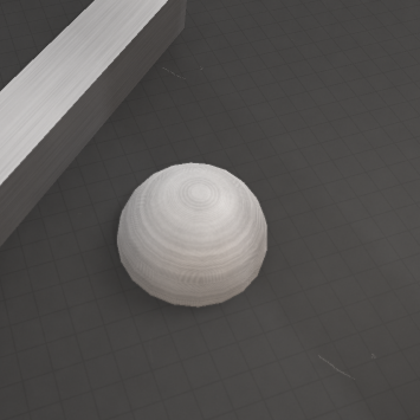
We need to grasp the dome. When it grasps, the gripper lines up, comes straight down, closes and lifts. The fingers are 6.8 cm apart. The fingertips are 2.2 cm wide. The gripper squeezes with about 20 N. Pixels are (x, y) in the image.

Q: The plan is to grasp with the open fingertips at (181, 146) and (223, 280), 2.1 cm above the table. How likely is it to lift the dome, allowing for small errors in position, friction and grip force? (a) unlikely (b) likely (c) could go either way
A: a
